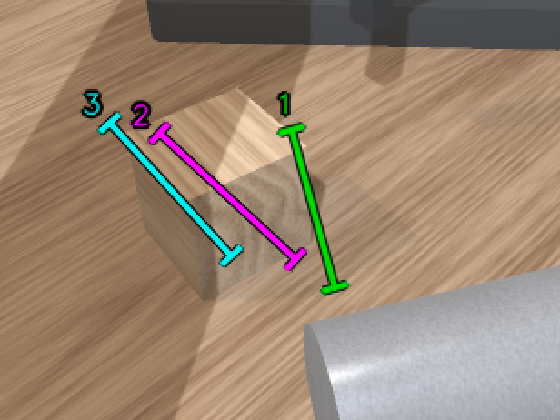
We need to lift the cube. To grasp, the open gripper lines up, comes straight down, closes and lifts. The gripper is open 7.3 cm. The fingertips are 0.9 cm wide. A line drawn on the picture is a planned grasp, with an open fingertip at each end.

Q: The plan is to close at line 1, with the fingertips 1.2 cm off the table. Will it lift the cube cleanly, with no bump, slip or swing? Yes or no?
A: No
